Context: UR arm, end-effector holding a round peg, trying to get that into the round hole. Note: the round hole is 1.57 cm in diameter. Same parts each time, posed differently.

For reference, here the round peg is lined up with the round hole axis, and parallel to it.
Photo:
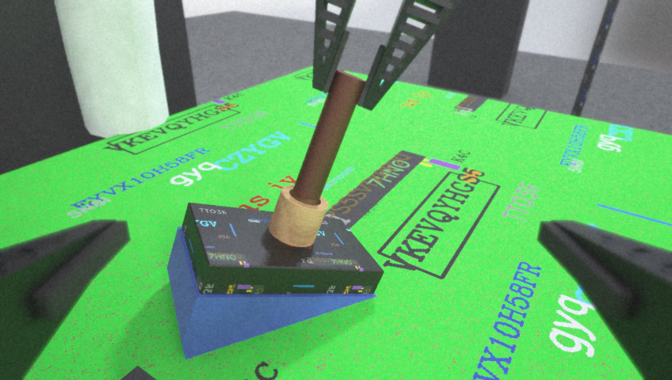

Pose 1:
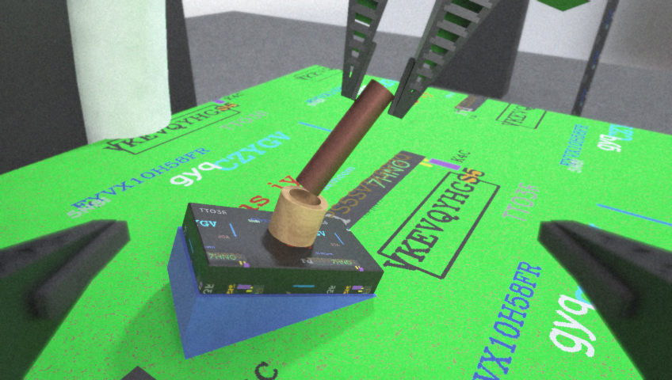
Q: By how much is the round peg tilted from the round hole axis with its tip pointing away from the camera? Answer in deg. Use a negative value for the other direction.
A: -12
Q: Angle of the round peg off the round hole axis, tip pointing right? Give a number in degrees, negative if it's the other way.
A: -17
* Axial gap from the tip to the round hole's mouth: 4.7 mm
